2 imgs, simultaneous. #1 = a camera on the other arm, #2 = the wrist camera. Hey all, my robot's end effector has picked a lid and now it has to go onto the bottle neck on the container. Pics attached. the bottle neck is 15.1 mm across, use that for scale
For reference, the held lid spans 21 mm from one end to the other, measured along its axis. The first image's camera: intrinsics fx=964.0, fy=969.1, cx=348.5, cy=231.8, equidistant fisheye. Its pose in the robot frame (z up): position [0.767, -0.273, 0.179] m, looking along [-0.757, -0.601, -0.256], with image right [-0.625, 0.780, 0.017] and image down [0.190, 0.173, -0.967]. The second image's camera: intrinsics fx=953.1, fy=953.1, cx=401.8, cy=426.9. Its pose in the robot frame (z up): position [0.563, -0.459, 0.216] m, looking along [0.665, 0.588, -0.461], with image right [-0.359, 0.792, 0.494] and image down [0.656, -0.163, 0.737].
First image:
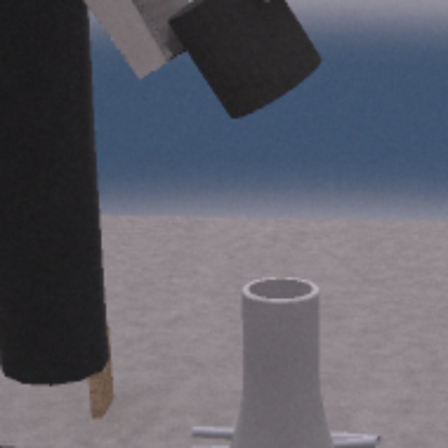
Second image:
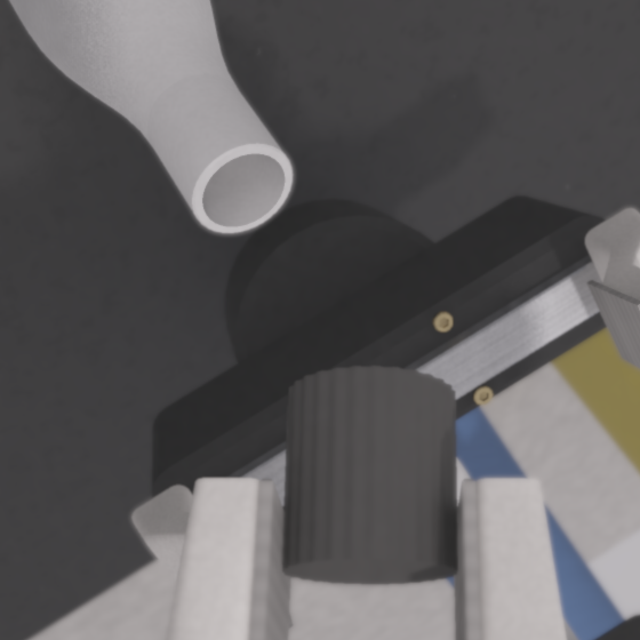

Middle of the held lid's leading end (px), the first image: (275, 87)
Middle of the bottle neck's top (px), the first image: (280, 288)
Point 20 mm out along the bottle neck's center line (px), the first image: (280, 186)
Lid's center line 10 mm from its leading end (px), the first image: (246, 42)
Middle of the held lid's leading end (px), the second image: (372, 395)
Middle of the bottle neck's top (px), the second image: (244, 191)
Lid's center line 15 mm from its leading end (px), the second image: (370, 518)
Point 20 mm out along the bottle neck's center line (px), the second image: (309, 288)
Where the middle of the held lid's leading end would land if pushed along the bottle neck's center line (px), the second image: (238, 194)
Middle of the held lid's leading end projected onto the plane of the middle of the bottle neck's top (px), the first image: (276, 288)

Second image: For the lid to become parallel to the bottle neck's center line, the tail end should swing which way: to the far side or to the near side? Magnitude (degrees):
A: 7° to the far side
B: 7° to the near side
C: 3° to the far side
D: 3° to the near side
B

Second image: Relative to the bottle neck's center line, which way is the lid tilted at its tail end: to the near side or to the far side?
Far side

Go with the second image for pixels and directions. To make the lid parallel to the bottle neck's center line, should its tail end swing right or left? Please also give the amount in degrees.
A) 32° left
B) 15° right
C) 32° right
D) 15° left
C

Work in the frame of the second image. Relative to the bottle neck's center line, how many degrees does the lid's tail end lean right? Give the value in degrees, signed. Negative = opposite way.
-32

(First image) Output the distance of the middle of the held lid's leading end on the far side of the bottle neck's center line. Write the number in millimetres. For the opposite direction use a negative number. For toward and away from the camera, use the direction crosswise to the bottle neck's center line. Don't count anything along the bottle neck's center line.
+0.1

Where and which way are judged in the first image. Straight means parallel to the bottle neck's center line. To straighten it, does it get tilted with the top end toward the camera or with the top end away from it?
Top away
